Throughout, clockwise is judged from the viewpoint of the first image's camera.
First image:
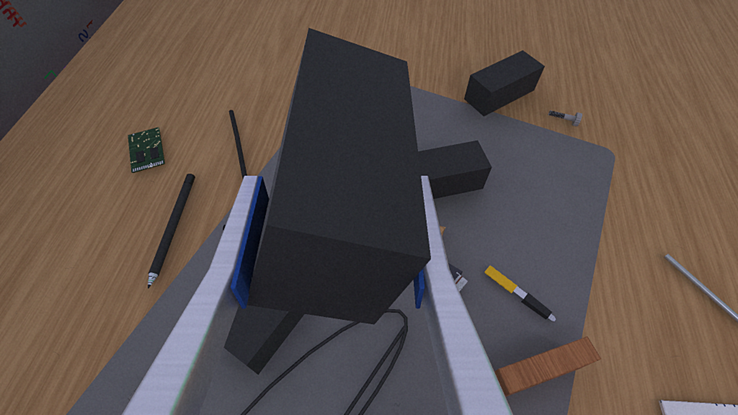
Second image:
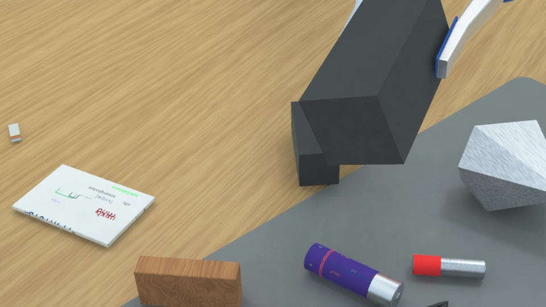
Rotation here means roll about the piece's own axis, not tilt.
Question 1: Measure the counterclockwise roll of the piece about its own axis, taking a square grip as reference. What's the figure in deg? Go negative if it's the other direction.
-20

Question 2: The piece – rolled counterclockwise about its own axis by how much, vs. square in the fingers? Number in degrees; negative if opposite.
-20
